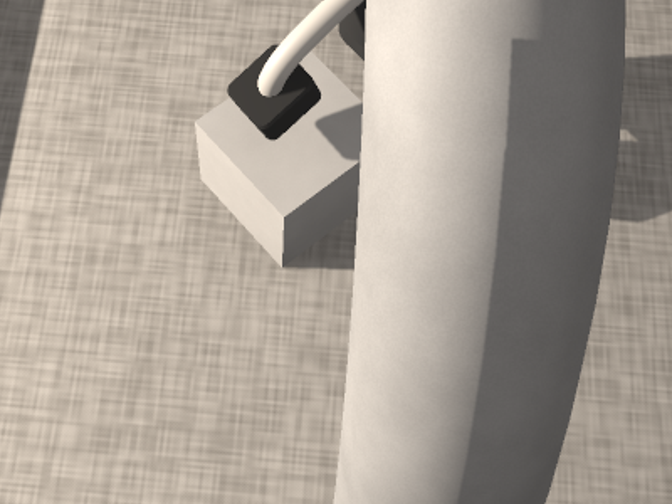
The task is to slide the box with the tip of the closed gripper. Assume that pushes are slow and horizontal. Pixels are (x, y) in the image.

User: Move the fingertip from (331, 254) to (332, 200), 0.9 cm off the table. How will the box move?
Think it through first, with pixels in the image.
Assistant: In the image, it goes mostly up.
The center of mass is at (293, 158). Projected to the push's height, it's at (292, 178).
The push's line passes right of the center of mass.
Pushing up, right of the center of mass, turns it counterclockwise.
Answer: It slides, and turns counterclockwise by about 10° (seen from above).
